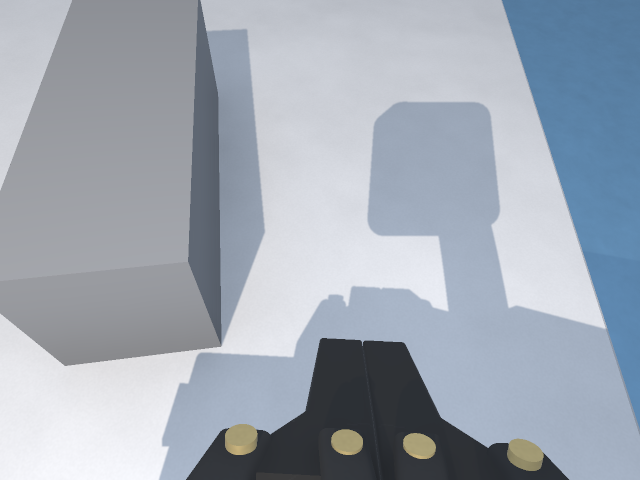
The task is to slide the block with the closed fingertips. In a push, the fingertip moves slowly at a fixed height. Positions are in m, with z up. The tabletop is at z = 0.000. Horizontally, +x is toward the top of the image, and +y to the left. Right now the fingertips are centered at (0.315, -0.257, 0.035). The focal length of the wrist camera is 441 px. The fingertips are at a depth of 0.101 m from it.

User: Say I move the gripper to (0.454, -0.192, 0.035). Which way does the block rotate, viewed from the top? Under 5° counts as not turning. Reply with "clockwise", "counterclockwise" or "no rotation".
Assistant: counterclockwise
